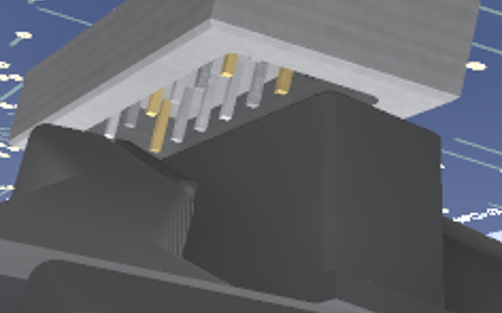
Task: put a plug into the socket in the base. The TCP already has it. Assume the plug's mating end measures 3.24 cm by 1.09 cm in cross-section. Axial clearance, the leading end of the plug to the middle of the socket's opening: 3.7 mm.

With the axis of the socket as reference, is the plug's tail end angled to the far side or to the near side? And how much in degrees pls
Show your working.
If it were straight, the plug would be seen about 73° from end-on
It's seen about 65° from end-on
Its tail end leans 73 - 65 = 8° to the near side, so its leading end points to the far side
Answer: near side, 8°
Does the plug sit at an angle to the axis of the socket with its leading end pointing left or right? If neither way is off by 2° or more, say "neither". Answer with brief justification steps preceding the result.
Leading end at [210, 179]
10 mm back along its center line: [206, 300]
If it were straight, that would be at [181, 302]
The difference has a component of 23.7 px right
At about 14.1 px/mm, that's 23.7 / 14.1 = 1.7 mm
Its tail end leans asin(1.7 / 10) = 10° that way, so its leading end points left
Answer: left
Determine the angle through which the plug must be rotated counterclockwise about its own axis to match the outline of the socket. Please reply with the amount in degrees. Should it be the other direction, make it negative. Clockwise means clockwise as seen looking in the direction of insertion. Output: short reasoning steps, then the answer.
Across its leading end, its midline runs from [155, 158] to [264, 200]
Matched to the socket, that would run from [143, 165] to [277, 193]
So it's rolled about 17° clockwise
Answer: +17
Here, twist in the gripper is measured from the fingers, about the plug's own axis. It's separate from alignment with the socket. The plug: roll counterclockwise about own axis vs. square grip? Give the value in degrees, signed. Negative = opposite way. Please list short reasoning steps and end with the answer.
Across its leading end, its midline runs from [155, 158] to [264, 200]
Square in the fingers, that would run from [143, 165] to [277, 193]
So it's rolled about 17° clockwise
Answer: -17
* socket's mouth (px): [195, 127]
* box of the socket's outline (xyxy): [51, 50, 386, 186]
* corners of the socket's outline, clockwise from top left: [51, 149], [230, 50], [386, 99], [169, 186]
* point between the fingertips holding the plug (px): [195, 248]
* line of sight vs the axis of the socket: 71°
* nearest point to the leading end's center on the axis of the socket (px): [184, 172]
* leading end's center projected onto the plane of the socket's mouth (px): [221, 135]
